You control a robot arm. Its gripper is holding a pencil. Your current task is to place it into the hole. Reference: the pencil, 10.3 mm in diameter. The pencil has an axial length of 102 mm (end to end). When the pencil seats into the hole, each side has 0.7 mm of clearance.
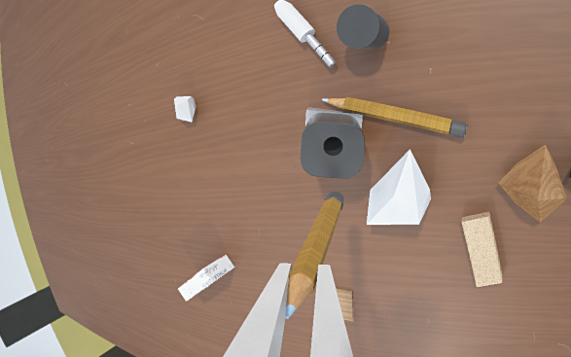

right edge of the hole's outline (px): [342, 146]
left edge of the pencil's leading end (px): [327, 199]
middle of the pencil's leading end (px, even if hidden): [335, 199]
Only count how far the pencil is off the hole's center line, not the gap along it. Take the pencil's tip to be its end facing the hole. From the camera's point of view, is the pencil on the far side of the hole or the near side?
The far side
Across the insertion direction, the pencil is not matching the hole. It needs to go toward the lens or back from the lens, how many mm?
Toward the lens, 25 mm.
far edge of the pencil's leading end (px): [335, 206]
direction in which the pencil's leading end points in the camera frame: [0.15, -0.31, 0.94]
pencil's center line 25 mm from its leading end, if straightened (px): [335, 217]
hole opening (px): [333, 146]
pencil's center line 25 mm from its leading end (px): [328, 217]
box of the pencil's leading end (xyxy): [327, 192, 342, 206]
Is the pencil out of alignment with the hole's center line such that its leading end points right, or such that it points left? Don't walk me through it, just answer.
right
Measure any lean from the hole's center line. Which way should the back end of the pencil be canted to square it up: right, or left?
It should be canted right.
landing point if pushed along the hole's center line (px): [335, 186]
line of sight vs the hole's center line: 12.3 degrees
